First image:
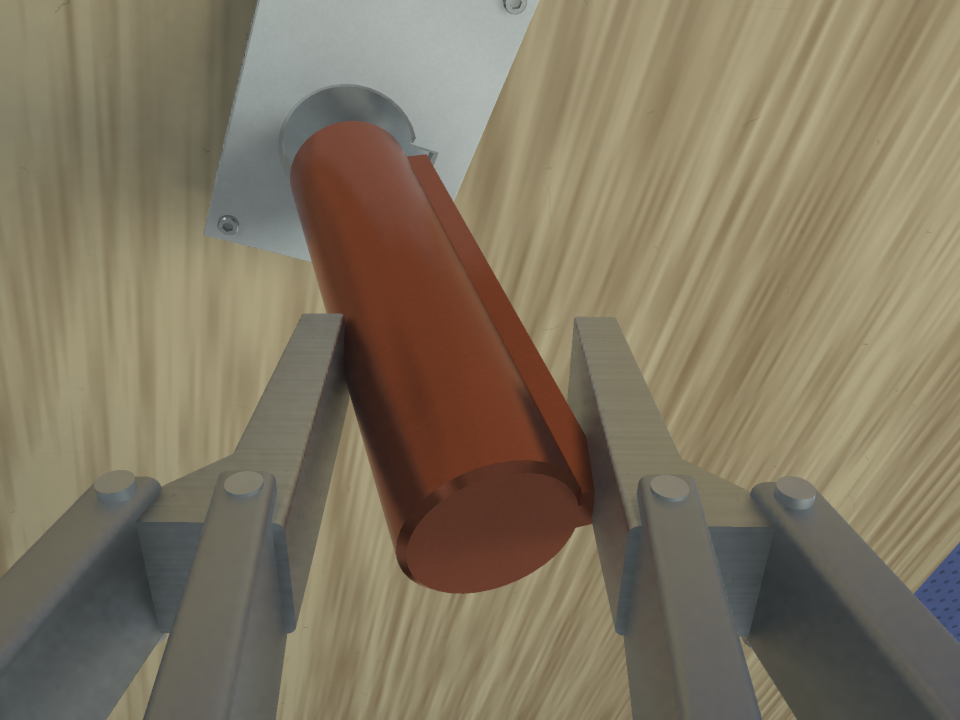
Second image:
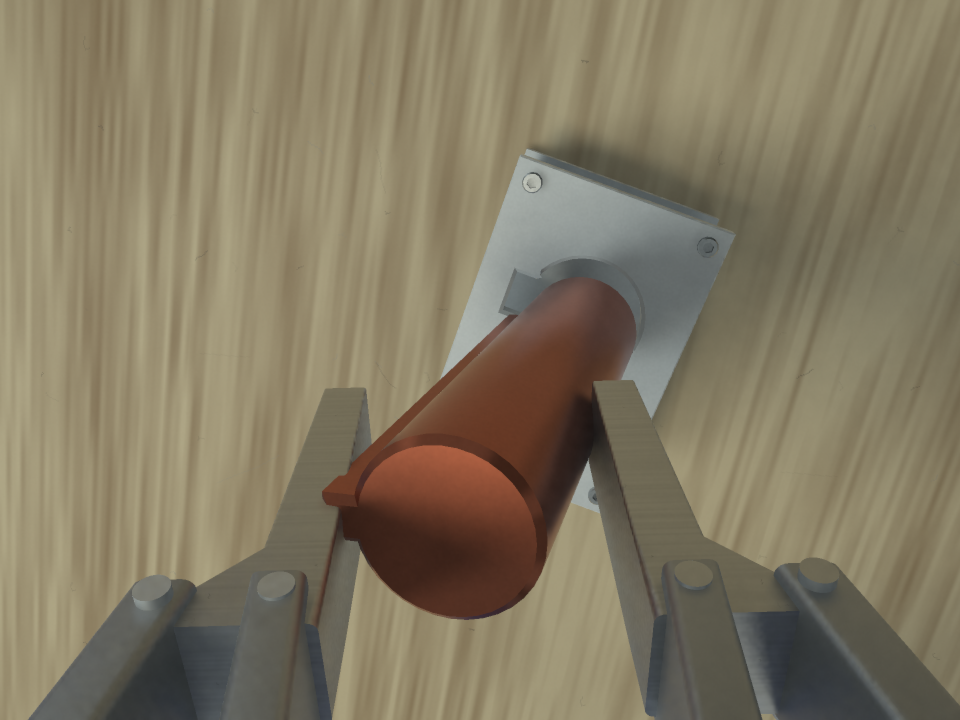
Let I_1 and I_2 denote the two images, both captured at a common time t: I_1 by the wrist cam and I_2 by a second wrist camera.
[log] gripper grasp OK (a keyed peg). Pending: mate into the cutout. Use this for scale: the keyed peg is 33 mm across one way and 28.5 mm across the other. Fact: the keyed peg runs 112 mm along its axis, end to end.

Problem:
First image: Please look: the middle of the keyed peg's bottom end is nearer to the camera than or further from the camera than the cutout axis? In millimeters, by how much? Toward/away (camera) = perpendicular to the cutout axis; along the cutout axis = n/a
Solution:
0 mm
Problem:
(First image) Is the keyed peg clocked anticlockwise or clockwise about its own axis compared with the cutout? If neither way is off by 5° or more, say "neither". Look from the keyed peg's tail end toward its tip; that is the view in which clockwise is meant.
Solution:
anticlockwise
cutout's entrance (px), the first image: (348, 150)
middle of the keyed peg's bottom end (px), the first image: (349, 175)
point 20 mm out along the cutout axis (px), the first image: (349, 189)
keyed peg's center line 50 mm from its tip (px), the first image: (396, 293)
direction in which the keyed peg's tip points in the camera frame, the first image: [-0.29, -0.62, 0.73]
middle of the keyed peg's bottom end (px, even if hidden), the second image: (581, 330)
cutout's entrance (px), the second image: (581, 318)
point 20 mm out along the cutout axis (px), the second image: (581, 337)
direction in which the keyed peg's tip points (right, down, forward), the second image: [0.29, -0.28, 0.92]
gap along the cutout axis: 13 mm
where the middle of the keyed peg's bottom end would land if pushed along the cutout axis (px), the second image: (581, 318)
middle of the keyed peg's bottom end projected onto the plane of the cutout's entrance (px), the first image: (348, 150)
